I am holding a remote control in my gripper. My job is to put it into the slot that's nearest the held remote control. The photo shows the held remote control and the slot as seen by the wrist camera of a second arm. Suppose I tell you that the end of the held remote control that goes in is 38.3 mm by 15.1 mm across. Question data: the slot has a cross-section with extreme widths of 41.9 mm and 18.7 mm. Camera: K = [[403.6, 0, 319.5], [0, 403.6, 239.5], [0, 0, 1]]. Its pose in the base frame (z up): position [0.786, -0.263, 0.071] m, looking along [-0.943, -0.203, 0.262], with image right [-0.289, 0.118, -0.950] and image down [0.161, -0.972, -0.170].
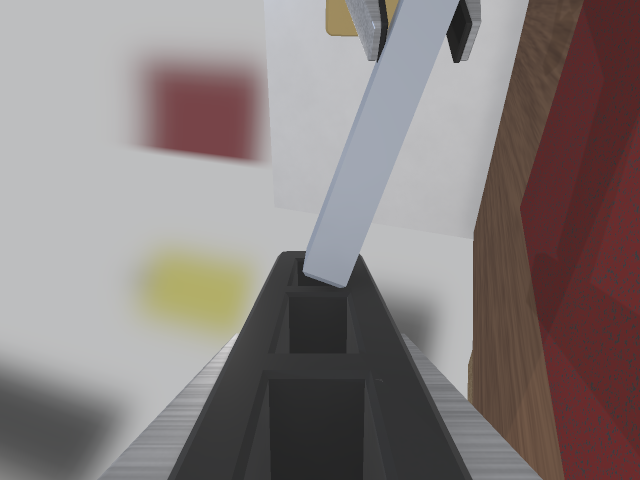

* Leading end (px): (322, 268)
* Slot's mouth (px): (318, 270)
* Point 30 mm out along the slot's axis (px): (318, 193)
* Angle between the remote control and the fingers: 44.6 degrees
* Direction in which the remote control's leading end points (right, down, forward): [-0.35, 0.92, 0.17]
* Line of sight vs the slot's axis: 76.0 degrees
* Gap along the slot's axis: 2.6 mm
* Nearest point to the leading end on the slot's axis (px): (318, 263)
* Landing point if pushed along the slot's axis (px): (322, 275)
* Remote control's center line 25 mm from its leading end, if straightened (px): (322, 201)
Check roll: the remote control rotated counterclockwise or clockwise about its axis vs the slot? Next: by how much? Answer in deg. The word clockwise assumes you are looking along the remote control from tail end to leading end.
0.0 degrees
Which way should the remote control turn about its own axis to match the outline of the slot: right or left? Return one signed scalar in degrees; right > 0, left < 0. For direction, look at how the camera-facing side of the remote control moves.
0.0
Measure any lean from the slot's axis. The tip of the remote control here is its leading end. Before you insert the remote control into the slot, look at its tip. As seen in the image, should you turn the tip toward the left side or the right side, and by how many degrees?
The right side, 20.3 degrees
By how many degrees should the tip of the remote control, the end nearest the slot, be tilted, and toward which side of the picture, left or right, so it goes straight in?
20.3° to the right
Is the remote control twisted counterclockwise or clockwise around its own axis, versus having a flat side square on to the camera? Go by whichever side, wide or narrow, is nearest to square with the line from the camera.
Counterclockwise
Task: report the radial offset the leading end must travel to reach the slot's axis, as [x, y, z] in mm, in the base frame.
[-7.7, -0.5, 3.9]
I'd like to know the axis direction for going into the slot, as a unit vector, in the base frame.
[0.00, -0.99, -0.12]
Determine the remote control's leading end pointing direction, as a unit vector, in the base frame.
[0.09, -0.97, 0.22]
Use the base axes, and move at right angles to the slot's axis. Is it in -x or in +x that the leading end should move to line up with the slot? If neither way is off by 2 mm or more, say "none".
-x
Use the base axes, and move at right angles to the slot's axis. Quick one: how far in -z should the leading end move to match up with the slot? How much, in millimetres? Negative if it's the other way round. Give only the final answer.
-3.9
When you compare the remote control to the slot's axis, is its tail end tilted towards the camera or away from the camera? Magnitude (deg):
0.4 degrees towards
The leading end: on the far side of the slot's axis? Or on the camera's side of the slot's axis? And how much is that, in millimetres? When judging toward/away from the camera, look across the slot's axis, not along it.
8.5 mm to the camera's side
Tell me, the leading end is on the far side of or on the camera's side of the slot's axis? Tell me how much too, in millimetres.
8.5 mm to the camera's side
